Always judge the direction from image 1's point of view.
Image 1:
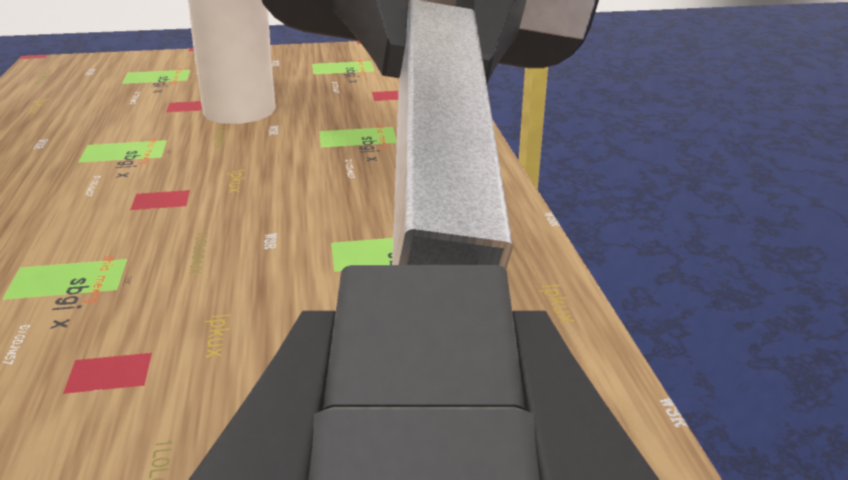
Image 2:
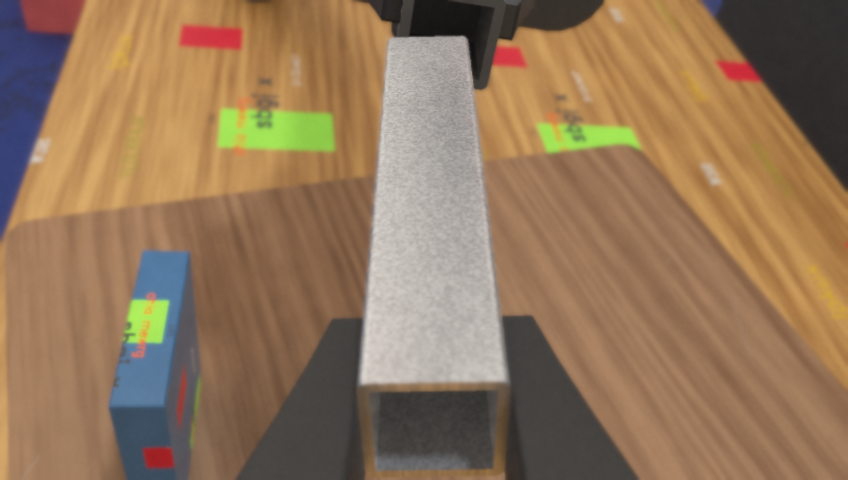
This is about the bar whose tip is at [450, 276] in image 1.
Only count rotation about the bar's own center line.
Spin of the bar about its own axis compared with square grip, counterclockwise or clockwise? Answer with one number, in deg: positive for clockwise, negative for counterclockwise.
0
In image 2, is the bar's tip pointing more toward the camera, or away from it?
Away
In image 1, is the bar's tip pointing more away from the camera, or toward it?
Toward
